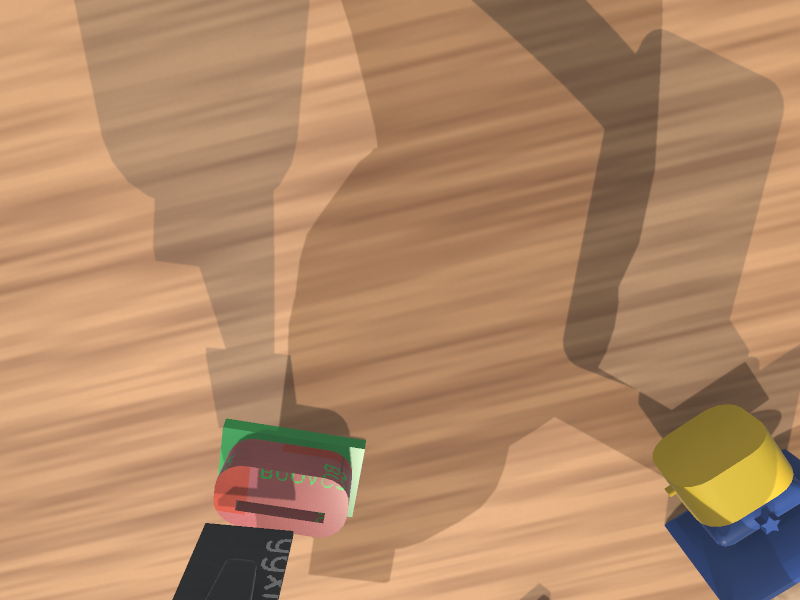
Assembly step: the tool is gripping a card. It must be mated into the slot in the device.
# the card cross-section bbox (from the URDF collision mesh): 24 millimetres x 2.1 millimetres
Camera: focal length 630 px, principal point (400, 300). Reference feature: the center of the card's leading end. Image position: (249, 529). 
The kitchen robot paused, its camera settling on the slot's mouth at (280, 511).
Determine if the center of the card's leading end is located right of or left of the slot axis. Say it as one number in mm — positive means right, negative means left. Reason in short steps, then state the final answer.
Leading end at (249, 529), slot at (280, 511)
Gap along the axis ≈ 8.2 mm
Pushed straight in, it lands at (256, 510)
Its miss has a component of 23.3 px left
Scale that way ≈ 3.51 px/mm
Offset = 23.3 / 3.51 = 6.6 mm
So: -6.6

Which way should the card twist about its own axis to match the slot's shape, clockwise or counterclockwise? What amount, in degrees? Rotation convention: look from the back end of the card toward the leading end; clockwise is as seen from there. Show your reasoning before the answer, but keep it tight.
Across its leading end, its midline runs from (205, 525) to (293, 533)
Matched to the slot, that would run from (205, 523) to (293, 535)
So it's rolled about 4° counterclockwise
So: Clockwise, 4°

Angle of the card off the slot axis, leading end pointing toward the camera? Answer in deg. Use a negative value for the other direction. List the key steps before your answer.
If it were straight, the card would be seen about 41° from end-on
It's seen about 42° from end-on
Its back end leans 42 - 41 = 1° away from the camera, so its leading end points toward the camera
So: +1

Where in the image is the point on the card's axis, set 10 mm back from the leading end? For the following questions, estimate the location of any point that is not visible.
(240, 556)

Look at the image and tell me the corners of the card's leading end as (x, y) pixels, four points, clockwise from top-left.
(205, 522), (293, 530), (293, 536), (205, 528)

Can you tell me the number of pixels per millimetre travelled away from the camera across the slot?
2.9

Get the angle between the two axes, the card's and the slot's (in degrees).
1°
